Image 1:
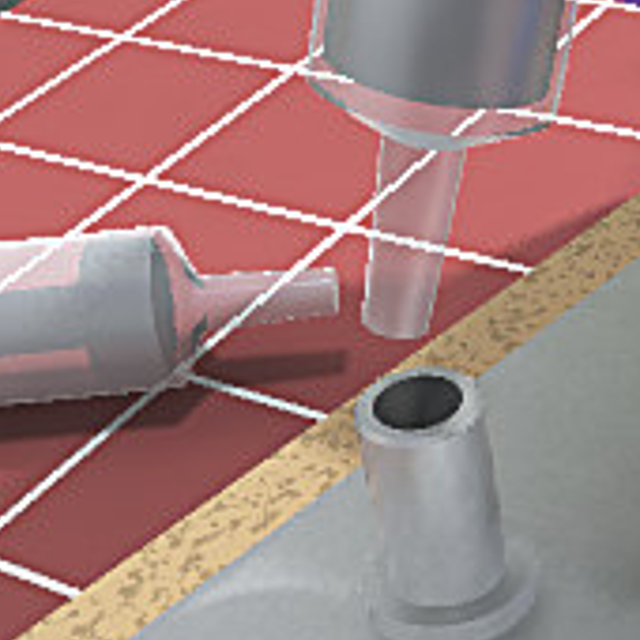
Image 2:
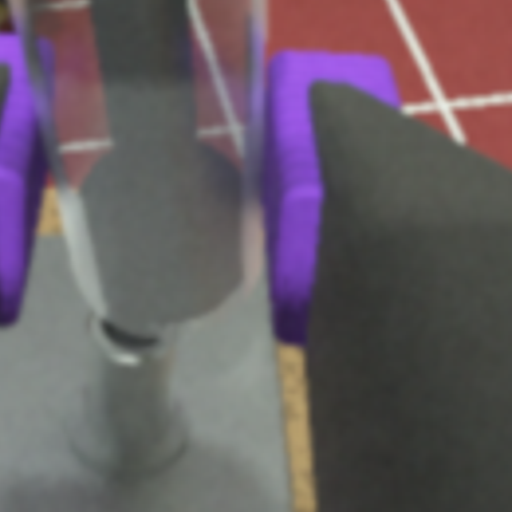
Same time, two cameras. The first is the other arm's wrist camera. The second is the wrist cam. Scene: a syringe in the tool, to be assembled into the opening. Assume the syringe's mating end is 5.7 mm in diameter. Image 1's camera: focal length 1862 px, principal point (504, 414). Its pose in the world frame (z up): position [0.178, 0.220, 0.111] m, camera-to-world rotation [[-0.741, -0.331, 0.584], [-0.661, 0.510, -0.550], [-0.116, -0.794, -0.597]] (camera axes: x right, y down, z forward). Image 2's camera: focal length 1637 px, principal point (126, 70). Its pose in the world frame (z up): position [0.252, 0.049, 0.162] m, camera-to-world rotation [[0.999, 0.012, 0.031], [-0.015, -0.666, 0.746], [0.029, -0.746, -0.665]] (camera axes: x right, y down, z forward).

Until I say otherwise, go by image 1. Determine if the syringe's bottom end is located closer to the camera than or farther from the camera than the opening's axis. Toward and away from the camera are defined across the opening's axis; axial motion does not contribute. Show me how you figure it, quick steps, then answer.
Image 1: tip at (395, 324), opening at (417, 402)
Image 2: tip at (175, 321), opening at (132, 324)
Let g be the gap along the axis, d the offset away from image 1's camera, and s the offset to the right in image 1
s ≈ -0.6 mm
In image 1 it looks 5.6 mm out along the axis: 0.81 g + 0.59 d = 5.6
In image 2 it looks 0.5 mm out along the axis: 0.64 g - 0.46 d - 0.62 s = 0.5
Solving: g = 3.5 mm, d = 4.6 mm
So: Farther

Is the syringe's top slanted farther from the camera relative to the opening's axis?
Yes

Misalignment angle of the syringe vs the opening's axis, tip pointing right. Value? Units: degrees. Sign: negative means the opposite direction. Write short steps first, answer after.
Tip at (395, 324)
20 mm back along its center line: (439, 46)
If it were straight, that would be at (347, 63)
The difference has a component of 94.7 px right
At about 15.64 px/mm, that's 94.7 / 15.64 = 6.1 mm
Its top leans asin(6.1 / 20) = 18° that way, so its tip points left
So: -18

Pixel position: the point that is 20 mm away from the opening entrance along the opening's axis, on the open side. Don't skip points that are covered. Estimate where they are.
(371, 146)

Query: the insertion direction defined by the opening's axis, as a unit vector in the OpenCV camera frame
[0.12, 0.79, 0.60]

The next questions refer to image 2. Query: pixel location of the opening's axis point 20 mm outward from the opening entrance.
(140, 181)

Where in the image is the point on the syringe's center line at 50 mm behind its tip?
(145, 57)

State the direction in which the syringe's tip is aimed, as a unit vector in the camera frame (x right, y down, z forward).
[0.07, 0.50, 0.86]

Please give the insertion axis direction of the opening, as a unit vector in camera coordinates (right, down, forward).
[-0.03, 0.75, 0.67]

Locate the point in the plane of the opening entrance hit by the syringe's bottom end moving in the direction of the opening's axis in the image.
(173, 344)

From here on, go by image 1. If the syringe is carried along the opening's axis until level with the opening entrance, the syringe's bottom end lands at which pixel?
(402, 365)

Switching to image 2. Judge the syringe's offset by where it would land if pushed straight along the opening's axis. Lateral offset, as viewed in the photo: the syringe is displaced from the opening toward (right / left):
Right
